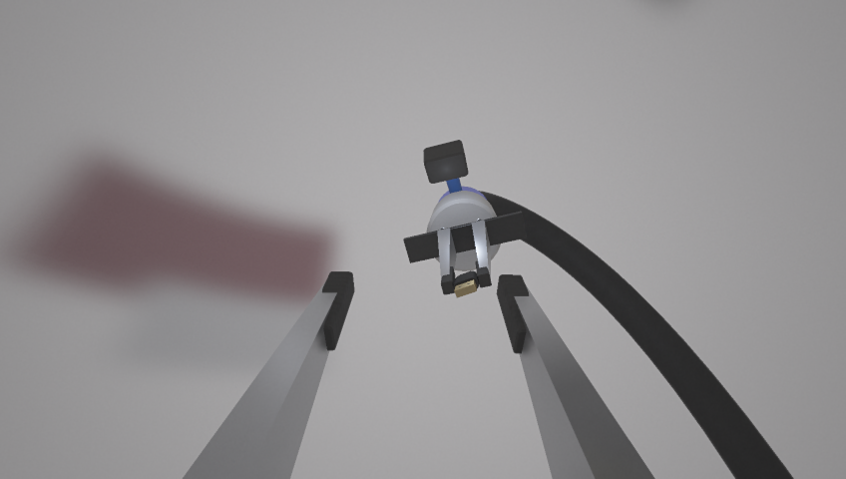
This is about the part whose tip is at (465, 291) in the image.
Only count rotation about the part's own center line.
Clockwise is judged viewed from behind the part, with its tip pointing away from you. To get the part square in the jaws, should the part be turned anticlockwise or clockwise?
Anticlockwise

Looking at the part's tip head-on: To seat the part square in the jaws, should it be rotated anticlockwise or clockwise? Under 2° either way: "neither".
Clockwise

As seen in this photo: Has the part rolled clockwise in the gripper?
No
